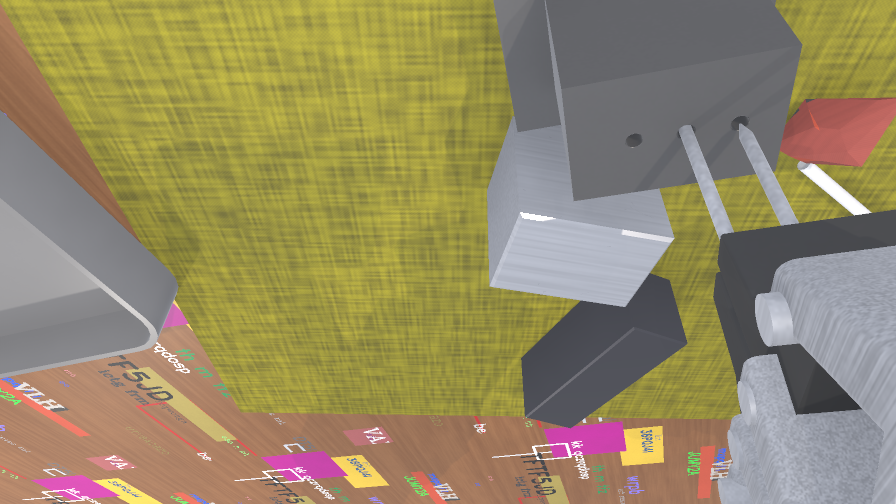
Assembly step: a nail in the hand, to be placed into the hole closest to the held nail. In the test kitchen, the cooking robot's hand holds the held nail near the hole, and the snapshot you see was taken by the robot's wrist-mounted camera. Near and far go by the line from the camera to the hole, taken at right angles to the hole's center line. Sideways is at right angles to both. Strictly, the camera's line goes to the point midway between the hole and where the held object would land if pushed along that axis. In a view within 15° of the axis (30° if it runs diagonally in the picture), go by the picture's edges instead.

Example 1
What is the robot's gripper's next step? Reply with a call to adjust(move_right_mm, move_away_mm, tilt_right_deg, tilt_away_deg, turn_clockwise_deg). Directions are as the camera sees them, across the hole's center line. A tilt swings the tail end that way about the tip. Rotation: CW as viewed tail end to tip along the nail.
adjust(0.0, 0.0, 0, 0, 0)
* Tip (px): (740, 124)
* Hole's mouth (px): (739, 123)
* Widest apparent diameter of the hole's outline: 19 px
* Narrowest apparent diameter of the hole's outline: 13 px
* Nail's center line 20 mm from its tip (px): (782, 210)

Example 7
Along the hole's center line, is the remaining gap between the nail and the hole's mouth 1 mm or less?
Yes
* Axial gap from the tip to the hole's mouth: 0.2 mm
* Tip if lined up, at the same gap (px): (740, 124)
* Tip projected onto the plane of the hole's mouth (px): (739, 123)
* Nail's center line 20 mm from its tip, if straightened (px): (782, 210)
